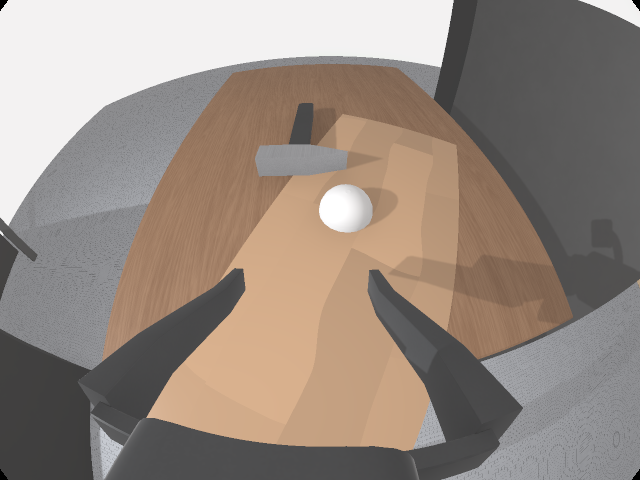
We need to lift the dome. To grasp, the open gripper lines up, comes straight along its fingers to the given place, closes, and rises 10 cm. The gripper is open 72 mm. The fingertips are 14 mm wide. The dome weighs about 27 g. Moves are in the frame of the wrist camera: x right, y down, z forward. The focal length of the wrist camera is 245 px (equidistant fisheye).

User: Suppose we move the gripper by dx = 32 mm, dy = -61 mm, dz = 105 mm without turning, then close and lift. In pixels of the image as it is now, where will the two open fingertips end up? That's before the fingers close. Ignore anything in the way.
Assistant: (308, 202) and (379, 203)

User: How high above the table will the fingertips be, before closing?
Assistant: 12 mm

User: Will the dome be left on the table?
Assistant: No

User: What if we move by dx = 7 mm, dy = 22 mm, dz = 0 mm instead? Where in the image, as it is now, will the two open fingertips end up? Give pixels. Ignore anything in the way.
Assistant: (258, 315) and (379, 316)

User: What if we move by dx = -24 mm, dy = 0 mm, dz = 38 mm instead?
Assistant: (230, 270) and (325, 272)

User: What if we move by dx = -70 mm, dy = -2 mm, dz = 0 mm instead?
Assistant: (151, 271) and (247, 277)

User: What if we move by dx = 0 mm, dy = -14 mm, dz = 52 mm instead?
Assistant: (263, 251) and (355, 251)

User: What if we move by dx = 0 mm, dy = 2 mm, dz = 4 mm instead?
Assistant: (246, 280) and (366, 282)
